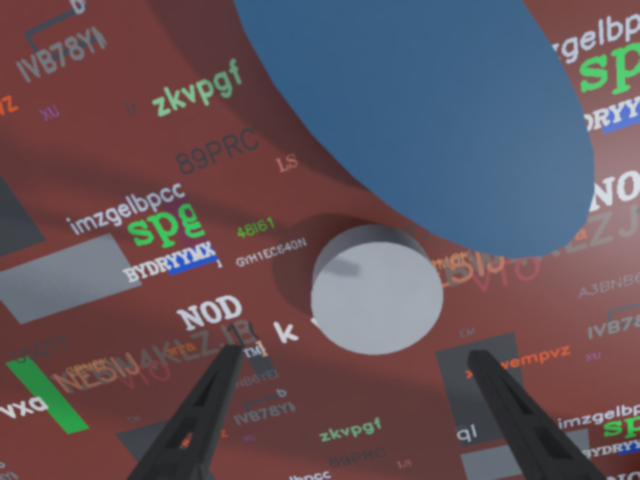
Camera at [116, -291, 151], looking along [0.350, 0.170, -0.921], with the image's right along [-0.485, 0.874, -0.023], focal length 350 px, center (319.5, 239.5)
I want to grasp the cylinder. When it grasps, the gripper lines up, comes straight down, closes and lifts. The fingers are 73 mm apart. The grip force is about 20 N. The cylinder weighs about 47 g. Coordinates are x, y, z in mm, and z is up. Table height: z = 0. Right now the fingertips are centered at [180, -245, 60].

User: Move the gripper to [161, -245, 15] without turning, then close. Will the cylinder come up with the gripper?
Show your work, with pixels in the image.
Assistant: Open fingertips: [285, 248] and [457, 251]
Their height above the table: 15 mm
Way in: clear.
The fingers overlap it by 5 mm from their tips.
They meet a corner or a slope.
That's too steep for friction to hold.
Answer: No.

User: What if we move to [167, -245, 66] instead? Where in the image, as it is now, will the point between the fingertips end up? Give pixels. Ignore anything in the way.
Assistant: [379, 336]

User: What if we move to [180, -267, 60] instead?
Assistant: [296, 326]
